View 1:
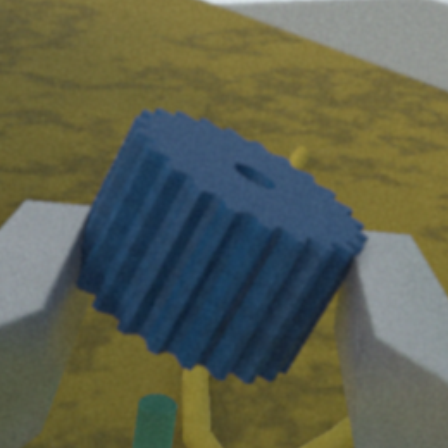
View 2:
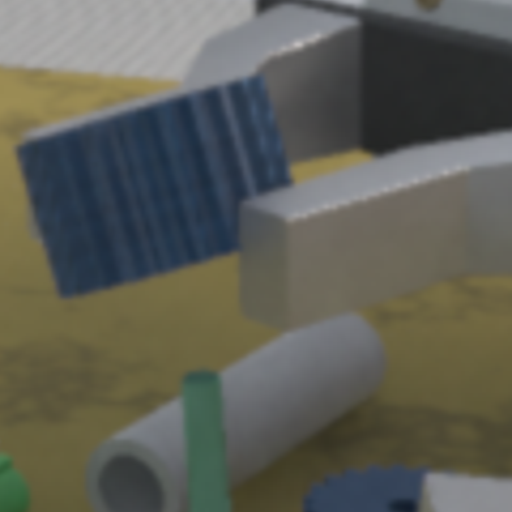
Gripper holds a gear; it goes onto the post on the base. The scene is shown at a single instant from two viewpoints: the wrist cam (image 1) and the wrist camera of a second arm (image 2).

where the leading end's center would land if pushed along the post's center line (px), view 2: [190, 374]
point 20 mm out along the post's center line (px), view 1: [176, 266]
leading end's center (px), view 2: [182, 262]
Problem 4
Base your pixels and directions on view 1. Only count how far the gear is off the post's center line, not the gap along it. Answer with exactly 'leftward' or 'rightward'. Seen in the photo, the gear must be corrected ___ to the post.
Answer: leftward
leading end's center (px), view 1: [183, 303]
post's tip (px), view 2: [200, 376]
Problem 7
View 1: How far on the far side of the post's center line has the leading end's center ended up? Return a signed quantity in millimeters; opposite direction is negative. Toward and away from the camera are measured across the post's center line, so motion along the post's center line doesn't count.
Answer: 0.4
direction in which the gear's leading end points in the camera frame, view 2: [0.28, 0.95, 0.14]
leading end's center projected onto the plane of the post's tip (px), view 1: [169, 402]
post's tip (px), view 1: [158, 402]
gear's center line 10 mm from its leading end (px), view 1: [219, 239]
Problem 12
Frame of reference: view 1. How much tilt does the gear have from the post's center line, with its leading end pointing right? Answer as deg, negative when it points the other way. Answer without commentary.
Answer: -19.2
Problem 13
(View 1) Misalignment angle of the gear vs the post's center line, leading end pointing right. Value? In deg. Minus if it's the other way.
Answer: -19.2
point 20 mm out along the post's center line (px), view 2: [190, 224]
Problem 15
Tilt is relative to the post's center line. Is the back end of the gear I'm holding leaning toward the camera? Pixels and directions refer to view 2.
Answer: No.
